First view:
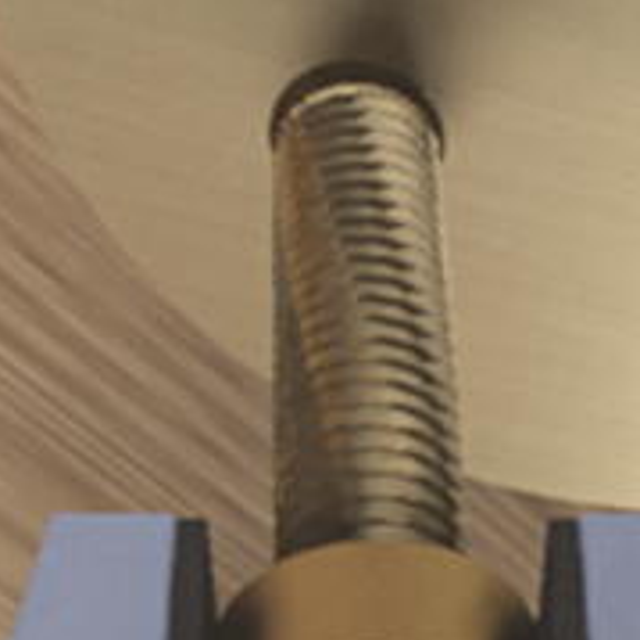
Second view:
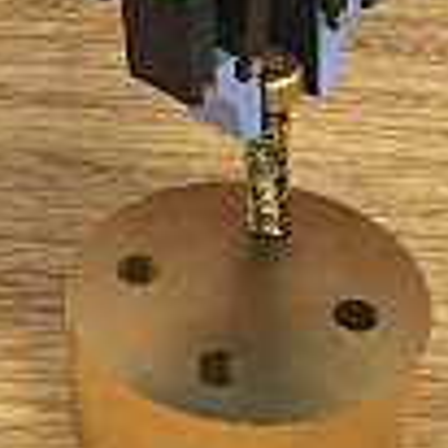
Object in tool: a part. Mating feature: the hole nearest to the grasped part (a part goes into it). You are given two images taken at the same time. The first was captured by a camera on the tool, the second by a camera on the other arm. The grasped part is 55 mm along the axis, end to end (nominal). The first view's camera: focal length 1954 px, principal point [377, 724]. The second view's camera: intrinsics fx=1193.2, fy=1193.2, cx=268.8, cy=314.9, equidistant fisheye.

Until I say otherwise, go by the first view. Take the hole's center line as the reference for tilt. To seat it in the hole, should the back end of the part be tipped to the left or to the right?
left

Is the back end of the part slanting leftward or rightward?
It slants rightward.

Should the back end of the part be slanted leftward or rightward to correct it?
It should be slanted leftward.
